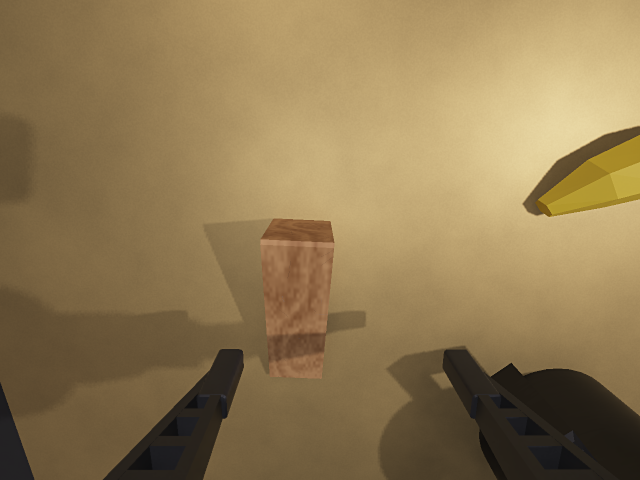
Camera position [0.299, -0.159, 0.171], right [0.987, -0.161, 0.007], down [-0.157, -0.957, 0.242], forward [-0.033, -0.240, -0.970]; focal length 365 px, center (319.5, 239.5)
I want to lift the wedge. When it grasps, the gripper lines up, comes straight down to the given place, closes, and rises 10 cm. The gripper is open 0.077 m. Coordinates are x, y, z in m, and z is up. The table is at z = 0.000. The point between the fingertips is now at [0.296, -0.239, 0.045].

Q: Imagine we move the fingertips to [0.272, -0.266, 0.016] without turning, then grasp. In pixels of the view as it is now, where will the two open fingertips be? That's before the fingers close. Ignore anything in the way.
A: [218, 382] and [377, 382]

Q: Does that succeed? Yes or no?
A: No
